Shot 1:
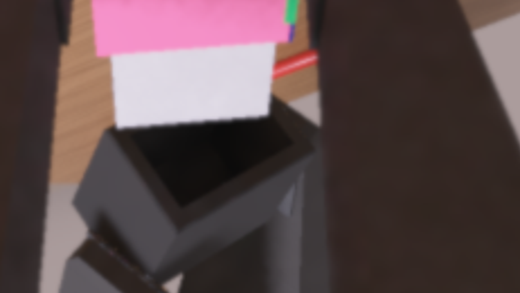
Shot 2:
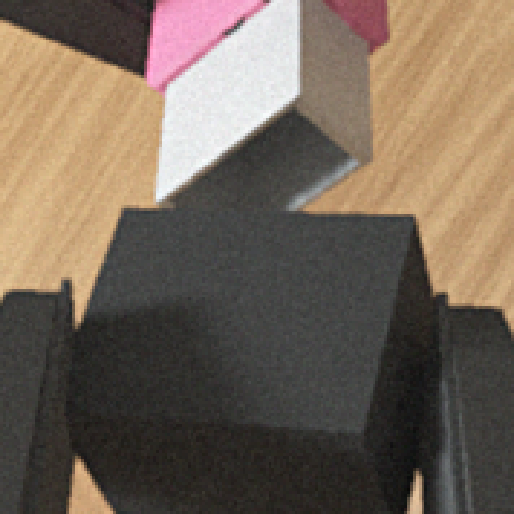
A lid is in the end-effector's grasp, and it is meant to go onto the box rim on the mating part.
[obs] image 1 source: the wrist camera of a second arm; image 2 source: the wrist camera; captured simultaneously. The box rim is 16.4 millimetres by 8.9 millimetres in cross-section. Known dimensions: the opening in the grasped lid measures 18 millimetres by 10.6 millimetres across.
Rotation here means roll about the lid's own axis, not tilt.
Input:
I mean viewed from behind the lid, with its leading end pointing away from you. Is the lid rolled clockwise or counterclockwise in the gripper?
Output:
Counterclockwise
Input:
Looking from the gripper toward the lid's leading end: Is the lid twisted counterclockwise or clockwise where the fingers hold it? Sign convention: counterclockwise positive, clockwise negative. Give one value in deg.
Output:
16
